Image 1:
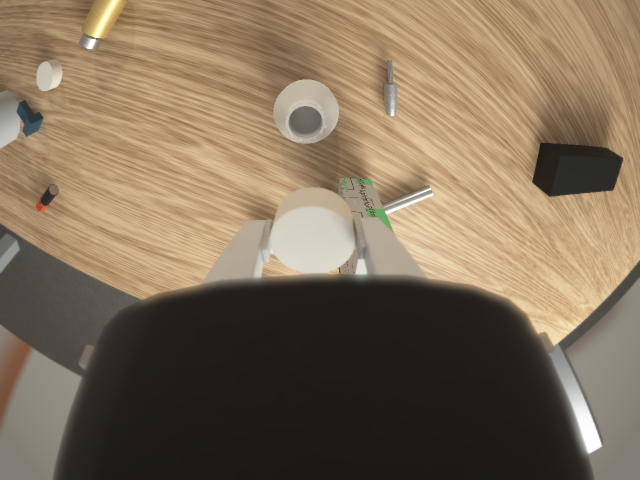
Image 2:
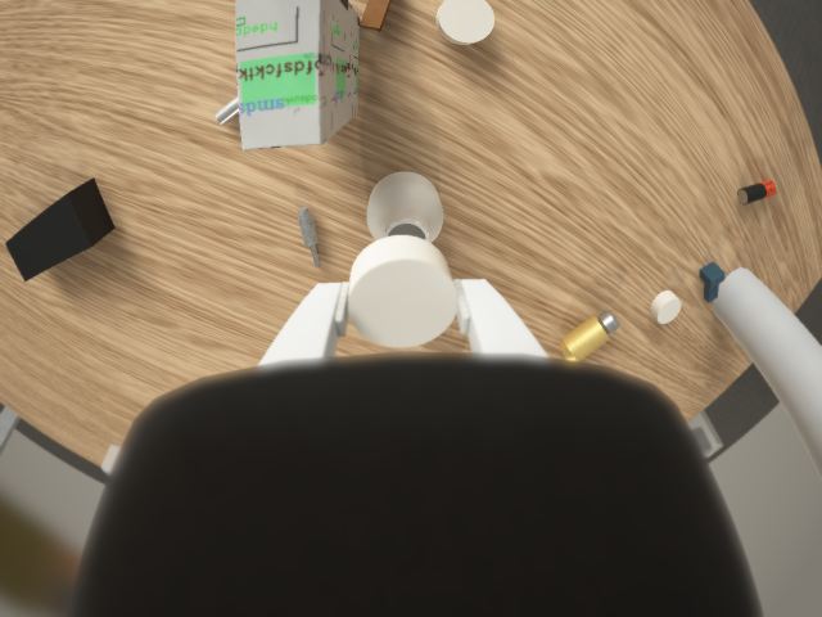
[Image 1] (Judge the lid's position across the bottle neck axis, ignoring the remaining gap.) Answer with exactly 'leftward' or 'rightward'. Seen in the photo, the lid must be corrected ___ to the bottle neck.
leftward

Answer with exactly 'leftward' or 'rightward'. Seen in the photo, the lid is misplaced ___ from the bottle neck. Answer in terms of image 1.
rightward

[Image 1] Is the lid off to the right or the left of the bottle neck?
It's off to the right.

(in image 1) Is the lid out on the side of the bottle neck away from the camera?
Yes

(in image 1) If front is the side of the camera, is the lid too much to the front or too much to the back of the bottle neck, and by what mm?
Too much to the back, 21.5 mm.

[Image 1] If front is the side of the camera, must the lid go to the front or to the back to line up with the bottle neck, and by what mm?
To the front, 21.5 mm.
